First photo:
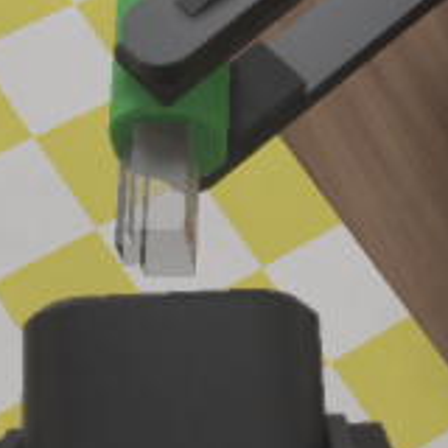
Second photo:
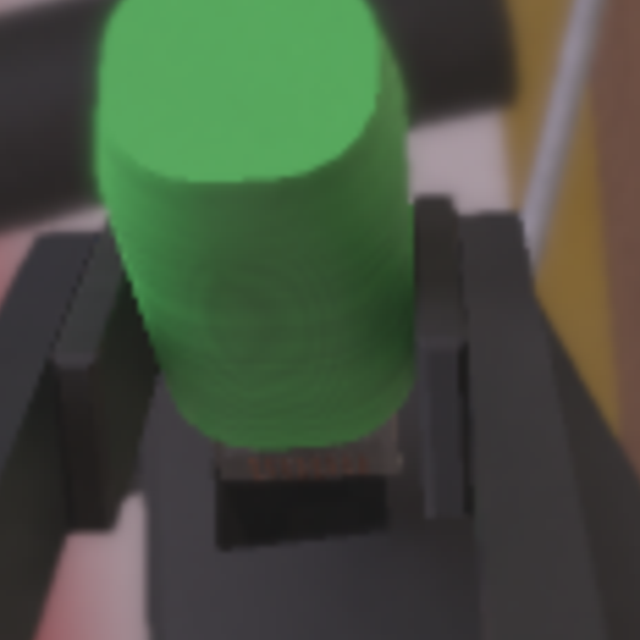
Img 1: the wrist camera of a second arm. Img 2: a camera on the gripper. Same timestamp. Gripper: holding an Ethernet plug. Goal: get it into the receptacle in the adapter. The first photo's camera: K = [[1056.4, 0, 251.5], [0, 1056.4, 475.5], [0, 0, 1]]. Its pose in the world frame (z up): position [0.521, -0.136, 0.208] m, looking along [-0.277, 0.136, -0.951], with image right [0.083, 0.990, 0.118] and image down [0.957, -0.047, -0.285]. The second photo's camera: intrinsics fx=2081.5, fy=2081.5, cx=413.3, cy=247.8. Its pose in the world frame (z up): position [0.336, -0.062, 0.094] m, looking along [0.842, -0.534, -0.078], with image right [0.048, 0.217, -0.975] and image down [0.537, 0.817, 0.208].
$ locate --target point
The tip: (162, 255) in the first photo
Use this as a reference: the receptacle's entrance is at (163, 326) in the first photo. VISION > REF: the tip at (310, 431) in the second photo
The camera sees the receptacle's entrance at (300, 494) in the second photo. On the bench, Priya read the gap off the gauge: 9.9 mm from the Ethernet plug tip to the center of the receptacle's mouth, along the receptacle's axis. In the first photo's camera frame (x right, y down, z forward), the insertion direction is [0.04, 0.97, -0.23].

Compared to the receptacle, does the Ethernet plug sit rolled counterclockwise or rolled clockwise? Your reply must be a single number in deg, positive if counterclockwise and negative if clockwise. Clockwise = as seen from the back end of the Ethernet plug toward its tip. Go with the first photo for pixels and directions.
-3

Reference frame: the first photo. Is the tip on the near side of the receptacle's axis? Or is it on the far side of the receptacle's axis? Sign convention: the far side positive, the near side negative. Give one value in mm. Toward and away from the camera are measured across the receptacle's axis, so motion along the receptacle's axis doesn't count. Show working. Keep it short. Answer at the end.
The first photo: tip at (162, 255), receptacle at (163, 326)
The second photo: tip at (310, 431), receptacle at (300, 494)
Let g be the gap along the axis, d the offset away from the first photo's camera, and s the offset to the right in the first photo
s ≈ 0.2 mm
In the first photo it looks 8.4 mm out along the axis: 0.93 g - 0.36 d = 8.4
In the second photo it looks 2.1 mm across the axis (right is positive): 0.99 d - 0.17 s = 2.1
Solving: g = 9.9 mm, d = 2.2 mm
Answer: 2.2

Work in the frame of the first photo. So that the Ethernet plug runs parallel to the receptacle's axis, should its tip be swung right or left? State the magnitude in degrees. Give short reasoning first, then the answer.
Tip at (162, 255)
20 mm back along its center line: (169, 114)
If it were straight, that would be at (159, 109)
The difference has a component of 10.6 px right
At about 7.93 px/mm, that's 10.6 / 7.93 = 1.3 mm
Its back end leans asin(1.3 / 20) = 4° that way, so its tip points left
Answer: Right, 4 degrees
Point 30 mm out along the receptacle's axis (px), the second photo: (226, 290)
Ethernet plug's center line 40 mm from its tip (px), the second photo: (251, 130)
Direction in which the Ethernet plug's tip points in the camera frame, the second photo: [0.03, 0.45, 0.89]
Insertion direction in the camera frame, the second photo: [0.09, 0.50, 0.86]
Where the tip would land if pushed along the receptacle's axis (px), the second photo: (329, 490)
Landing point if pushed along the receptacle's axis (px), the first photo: (165, 332)

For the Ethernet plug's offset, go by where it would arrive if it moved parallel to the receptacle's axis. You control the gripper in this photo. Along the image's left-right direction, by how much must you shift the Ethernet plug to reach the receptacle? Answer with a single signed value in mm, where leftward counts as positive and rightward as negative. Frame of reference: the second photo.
+2.1 mm
